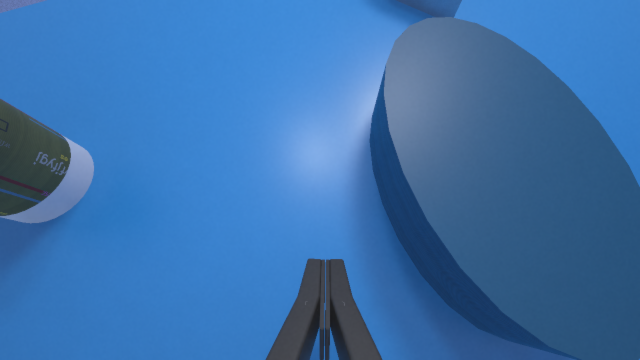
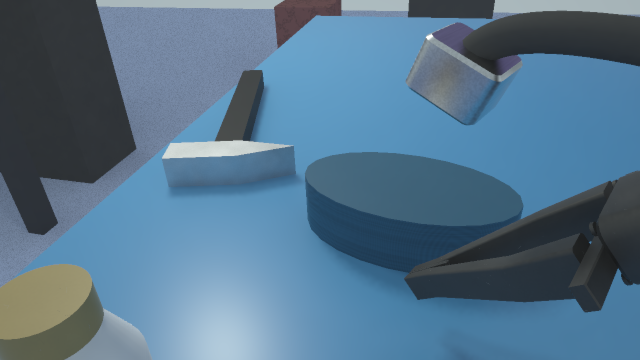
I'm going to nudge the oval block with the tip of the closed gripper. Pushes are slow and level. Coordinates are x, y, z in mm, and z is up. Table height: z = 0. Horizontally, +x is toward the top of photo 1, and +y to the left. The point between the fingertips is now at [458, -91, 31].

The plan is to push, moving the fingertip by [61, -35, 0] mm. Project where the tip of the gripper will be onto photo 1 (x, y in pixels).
[403, 129]

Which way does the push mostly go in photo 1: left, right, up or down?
up

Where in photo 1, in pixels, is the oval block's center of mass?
[477, 168]

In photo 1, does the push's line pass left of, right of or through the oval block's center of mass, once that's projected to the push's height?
Left of it

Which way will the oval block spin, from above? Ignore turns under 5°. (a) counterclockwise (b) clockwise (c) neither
b
